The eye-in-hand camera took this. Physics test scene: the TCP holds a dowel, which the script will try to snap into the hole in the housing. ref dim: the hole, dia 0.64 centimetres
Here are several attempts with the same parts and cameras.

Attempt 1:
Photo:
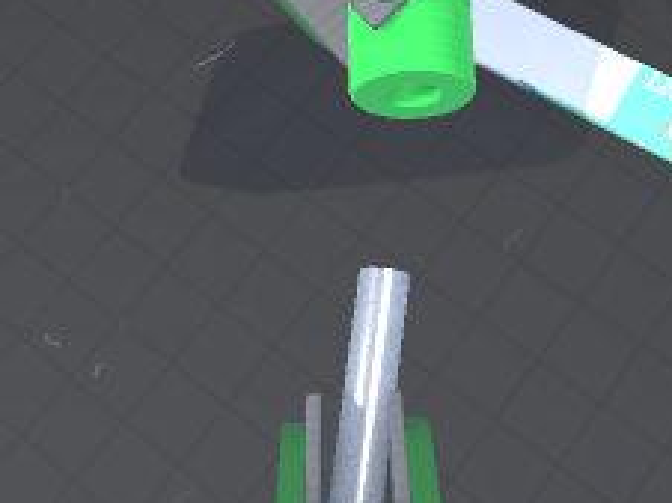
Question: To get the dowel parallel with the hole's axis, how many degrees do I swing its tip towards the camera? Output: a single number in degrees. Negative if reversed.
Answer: -1
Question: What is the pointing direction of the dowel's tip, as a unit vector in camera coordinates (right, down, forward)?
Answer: [0.12, -0.98, 0.15]
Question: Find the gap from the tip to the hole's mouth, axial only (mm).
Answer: 23.4 mm

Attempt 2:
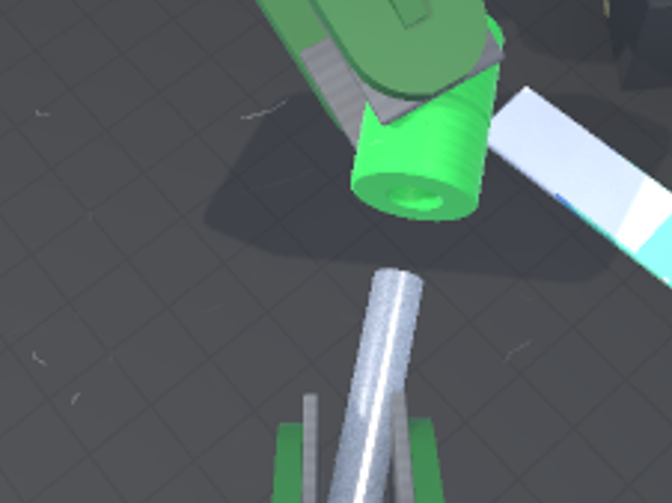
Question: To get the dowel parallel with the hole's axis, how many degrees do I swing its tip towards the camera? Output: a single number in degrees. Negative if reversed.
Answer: +2
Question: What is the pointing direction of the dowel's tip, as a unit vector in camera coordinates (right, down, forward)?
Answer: [0.18, -0.94, 0.28]
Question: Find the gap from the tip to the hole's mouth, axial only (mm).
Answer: 9.7 mm

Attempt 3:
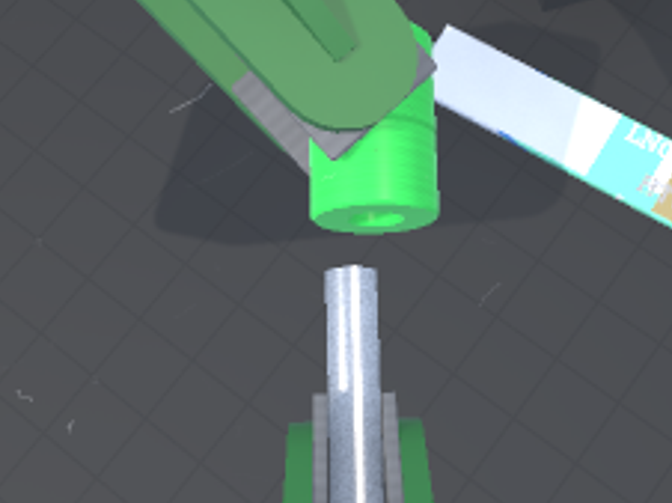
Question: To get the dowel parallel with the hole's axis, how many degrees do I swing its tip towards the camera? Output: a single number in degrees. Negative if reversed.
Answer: +1
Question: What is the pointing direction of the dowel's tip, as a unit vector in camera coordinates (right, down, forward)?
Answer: [-0.04, -0.99, 0.16]
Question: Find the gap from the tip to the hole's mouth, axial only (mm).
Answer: 7.1 mm

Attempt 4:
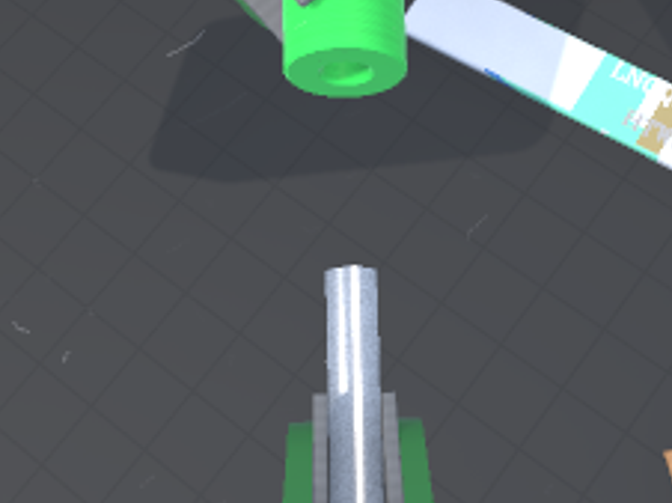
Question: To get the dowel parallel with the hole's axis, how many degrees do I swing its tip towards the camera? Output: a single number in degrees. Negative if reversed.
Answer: 0
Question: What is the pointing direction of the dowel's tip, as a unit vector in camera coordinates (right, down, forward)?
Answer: [-0.03, -0.99, 0.17]
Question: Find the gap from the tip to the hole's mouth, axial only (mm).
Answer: 27.2 mm
